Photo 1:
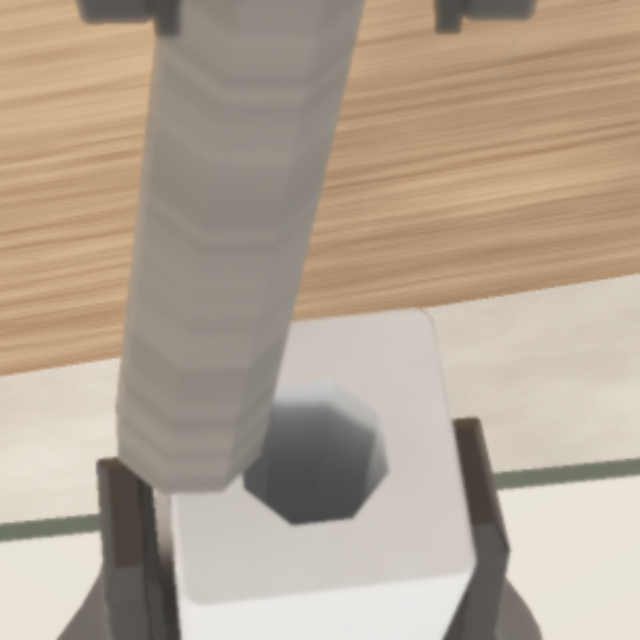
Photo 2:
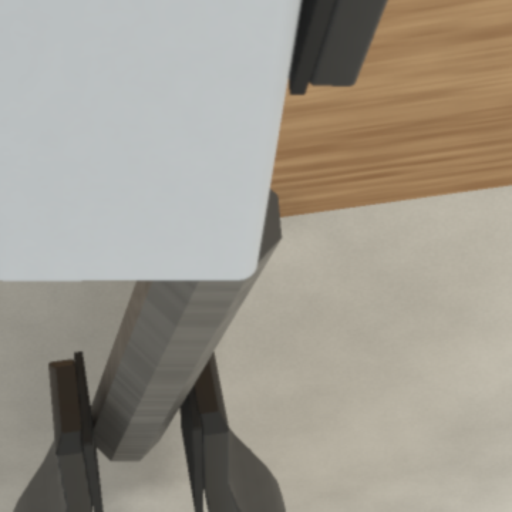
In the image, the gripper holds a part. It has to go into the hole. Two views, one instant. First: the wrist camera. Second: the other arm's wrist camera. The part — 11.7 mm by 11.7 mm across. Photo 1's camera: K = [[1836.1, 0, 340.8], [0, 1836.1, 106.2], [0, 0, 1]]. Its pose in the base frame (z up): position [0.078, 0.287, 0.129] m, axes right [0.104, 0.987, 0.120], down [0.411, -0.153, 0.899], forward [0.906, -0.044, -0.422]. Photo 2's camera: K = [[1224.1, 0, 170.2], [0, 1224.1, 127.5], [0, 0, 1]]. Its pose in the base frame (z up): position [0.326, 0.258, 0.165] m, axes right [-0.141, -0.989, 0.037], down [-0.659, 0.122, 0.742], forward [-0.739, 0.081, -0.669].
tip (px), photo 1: (187, 430)
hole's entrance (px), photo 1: (313, 451)
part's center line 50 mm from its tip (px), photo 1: (257, 16)
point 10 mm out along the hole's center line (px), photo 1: (318, 411)
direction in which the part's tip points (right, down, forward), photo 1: [-0.15, 0.65, 0.75]
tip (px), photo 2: (225, 215)
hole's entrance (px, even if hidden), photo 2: (121, 172)
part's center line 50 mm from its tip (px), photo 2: (156, 359)
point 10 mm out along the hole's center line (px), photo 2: (121, 228)
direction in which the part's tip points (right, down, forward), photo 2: [0.15, -0.46, -0.87]
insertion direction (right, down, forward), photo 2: [0.03, -0.62, -0.78]
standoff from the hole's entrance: 0.8 cm
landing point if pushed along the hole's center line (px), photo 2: (230, 169)
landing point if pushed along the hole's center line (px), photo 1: (189, 461)
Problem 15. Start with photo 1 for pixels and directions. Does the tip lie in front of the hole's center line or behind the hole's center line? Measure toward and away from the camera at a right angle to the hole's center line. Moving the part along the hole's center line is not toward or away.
in front
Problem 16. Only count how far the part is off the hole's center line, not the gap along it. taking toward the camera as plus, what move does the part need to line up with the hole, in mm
-1 mm
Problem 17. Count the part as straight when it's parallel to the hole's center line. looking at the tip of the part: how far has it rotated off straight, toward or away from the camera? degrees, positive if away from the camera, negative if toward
-11.4°
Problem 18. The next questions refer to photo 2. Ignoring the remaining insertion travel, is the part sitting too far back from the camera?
Yes.
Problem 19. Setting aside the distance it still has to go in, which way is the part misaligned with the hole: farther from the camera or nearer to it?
Farther
